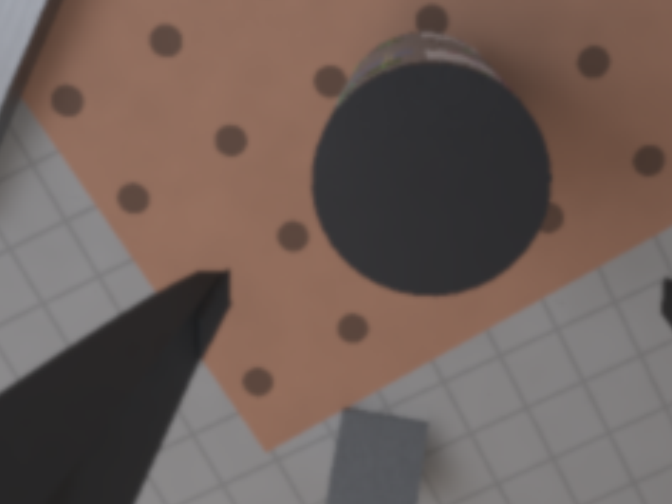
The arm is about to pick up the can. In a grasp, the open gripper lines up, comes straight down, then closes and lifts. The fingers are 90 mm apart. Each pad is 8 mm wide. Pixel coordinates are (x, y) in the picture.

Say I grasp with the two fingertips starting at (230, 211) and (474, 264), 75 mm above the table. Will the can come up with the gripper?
No
